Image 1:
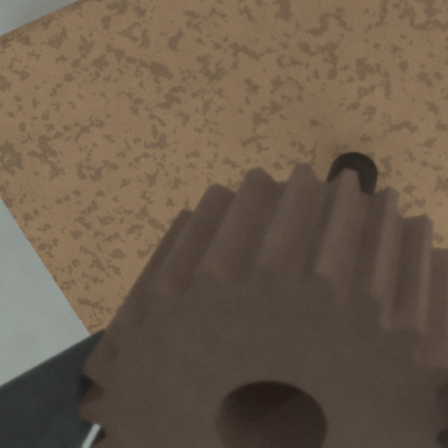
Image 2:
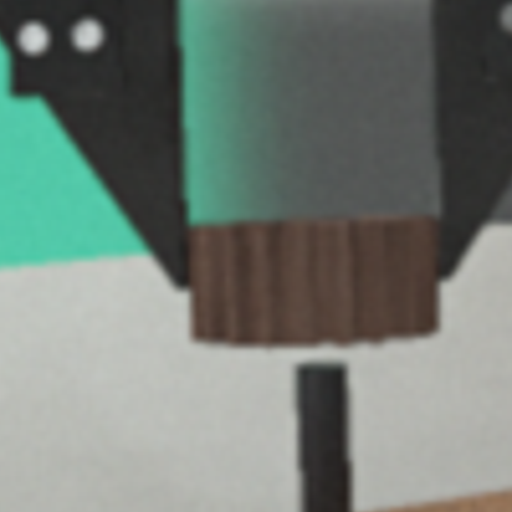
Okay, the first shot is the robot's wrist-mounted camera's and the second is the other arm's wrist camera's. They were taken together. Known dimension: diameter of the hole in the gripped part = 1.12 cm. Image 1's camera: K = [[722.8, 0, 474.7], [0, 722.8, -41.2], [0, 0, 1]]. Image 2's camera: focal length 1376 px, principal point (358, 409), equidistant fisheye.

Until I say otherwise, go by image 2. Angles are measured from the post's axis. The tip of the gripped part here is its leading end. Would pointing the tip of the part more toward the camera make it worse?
Yes

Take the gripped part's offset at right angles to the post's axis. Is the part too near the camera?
Yes

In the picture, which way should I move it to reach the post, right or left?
right

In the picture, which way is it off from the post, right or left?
left

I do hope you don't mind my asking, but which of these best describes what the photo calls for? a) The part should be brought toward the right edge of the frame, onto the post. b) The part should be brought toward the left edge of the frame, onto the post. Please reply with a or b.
a
